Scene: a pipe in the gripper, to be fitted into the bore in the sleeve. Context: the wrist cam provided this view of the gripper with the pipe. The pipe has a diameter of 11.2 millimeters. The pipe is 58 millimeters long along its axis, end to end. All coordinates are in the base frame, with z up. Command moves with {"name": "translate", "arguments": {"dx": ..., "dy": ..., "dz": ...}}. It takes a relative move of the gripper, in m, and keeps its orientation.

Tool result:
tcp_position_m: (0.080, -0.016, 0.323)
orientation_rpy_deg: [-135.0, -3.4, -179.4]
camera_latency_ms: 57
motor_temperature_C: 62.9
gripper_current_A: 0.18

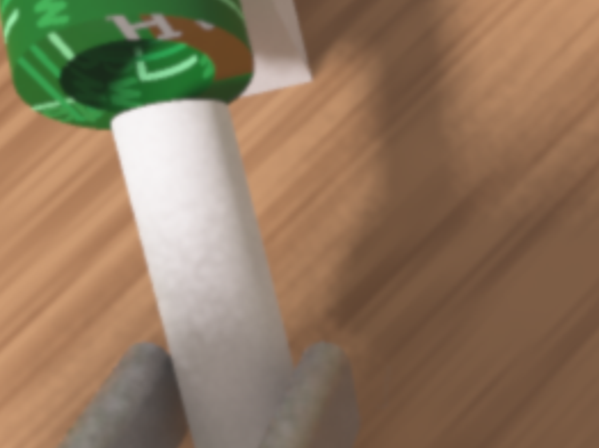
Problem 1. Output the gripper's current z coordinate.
0.323
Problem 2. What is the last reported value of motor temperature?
62.9 C
